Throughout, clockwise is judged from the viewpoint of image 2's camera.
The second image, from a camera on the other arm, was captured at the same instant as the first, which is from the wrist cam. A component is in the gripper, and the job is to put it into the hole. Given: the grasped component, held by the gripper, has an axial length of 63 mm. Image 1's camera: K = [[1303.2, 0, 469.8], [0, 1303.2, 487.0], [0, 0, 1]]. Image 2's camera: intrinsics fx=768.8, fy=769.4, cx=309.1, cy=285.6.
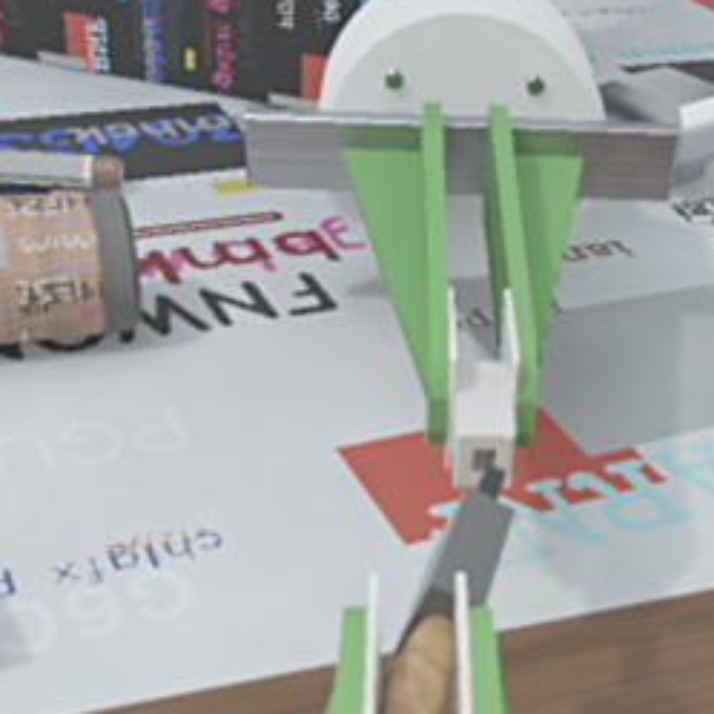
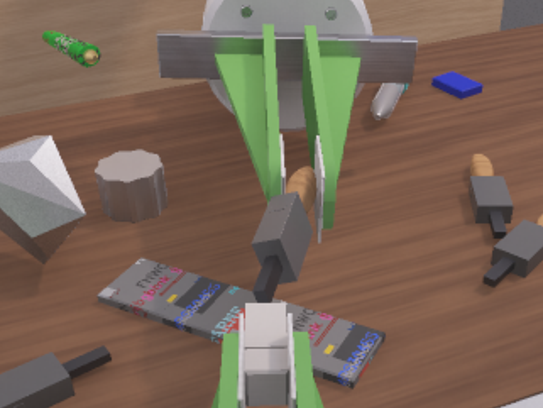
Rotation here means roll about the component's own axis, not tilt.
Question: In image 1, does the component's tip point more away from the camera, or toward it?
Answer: Away

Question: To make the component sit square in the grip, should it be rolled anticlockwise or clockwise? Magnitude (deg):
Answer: Clockwise, 21.7°
